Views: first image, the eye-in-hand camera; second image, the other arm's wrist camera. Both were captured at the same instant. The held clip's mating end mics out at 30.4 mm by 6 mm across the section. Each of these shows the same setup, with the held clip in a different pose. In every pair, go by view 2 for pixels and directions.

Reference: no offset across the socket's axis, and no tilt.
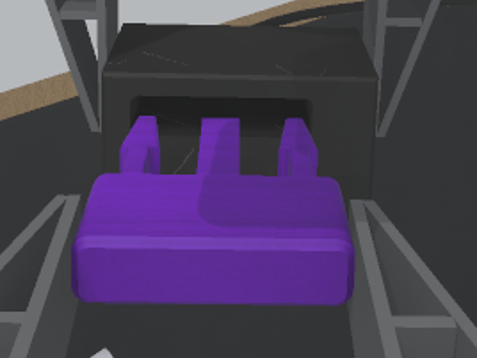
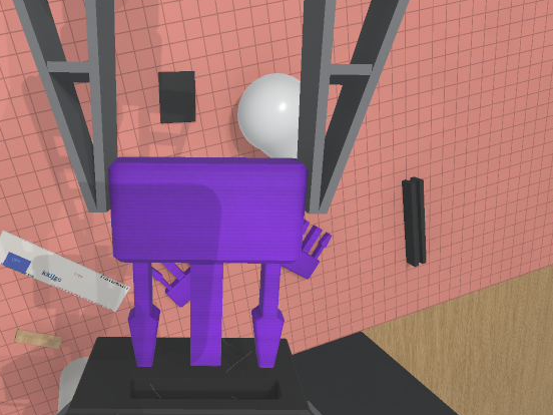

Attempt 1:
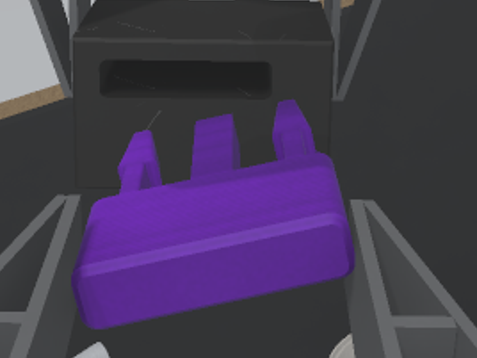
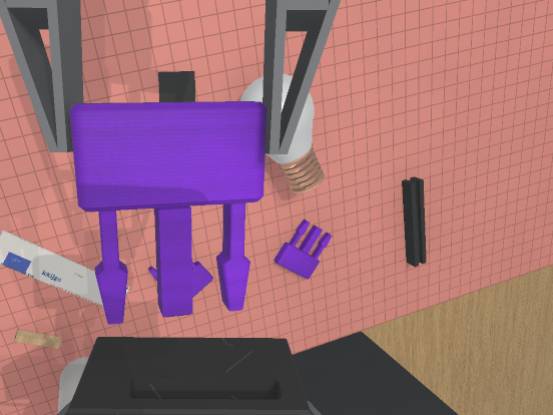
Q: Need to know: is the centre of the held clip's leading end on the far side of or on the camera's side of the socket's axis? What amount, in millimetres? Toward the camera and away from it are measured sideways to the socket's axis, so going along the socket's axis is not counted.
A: far side, 3 mm

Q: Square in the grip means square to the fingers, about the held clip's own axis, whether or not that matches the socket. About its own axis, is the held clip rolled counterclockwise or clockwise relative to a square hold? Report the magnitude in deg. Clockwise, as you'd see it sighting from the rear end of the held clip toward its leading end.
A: counterclockwise, 14°

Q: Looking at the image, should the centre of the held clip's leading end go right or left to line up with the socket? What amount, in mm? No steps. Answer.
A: right, 6 mm

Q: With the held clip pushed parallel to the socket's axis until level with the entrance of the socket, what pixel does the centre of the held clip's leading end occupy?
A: (175, 379)

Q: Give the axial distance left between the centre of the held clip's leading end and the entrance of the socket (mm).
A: 16 mm
